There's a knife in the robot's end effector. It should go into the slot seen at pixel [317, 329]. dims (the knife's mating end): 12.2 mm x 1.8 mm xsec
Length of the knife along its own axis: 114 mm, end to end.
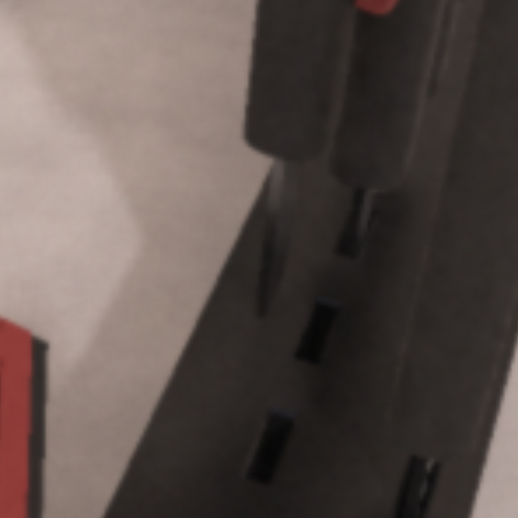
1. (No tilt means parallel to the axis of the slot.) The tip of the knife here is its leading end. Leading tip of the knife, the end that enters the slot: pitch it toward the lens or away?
Toward the lens

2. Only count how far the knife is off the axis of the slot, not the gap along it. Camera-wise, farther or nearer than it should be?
Farther

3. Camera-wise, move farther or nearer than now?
Nearer

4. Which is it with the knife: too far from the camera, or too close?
Too far from the camera, 5.2 mm.

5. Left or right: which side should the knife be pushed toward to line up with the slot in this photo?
right

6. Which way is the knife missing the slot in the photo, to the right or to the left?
It's missing it to the left.
